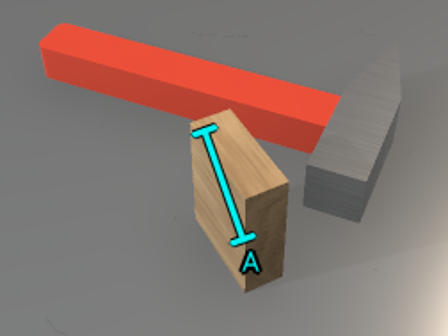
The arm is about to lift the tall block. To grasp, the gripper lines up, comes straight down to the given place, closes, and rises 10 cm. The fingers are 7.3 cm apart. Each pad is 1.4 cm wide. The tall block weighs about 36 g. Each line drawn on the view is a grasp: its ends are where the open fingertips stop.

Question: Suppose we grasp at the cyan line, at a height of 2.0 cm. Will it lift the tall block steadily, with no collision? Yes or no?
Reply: No
